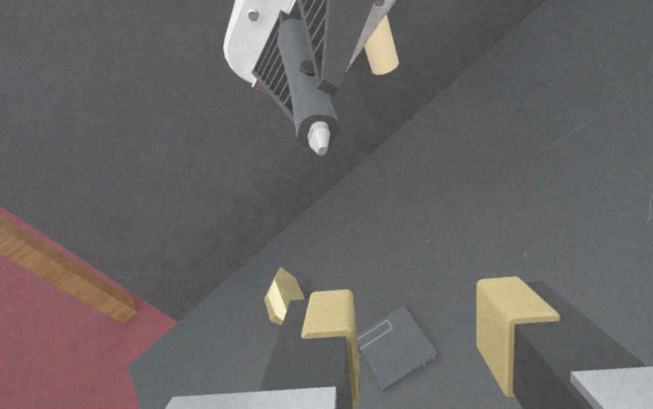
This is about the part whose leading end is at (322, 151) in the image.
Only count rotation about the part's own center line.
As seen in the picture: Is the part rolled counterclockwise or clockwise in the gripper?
counterclockwise
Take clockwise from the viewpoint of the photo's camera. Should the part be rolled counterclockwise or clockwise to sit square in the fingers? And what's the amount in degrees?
clockwise, 15 degrees
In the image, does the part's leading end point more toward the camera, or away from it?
toward
